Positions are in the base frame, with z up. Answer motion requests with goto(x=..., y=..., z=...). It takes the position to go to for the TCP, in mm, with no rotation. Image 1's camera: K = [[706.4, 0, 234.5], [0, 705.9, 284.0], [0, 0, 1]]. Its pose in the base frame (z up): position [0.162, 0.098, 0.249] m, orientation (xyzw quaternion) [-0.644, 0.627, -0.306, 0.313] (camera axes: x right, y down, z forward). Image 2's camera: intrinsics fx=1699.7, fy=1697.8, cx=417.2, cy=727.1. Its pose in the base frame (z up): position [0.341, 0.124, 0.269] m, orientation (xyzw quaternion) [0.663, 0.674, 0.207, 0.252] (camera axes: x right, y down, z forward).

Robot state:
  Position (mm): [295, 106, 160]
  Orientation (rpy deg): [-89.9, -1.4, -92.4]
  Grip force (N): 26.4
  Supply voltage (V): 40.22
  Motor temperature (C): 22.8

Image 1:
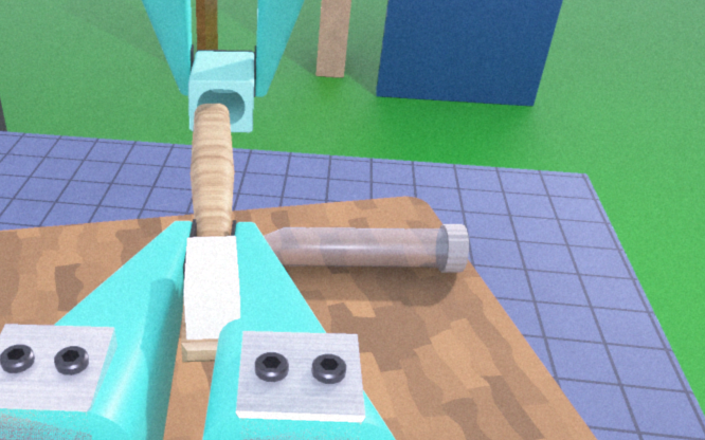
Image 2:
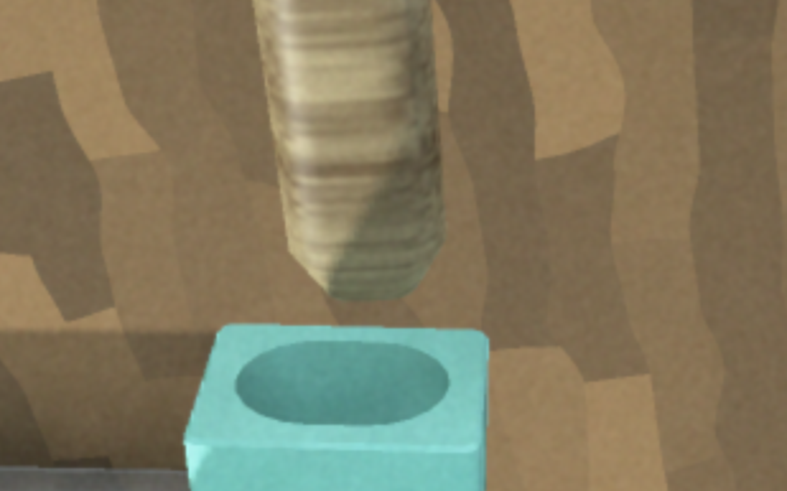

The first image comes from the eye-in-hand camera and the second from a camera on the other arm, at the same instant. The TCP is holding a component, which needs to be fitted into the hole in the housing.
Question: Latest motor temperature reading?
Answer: 22.8 C
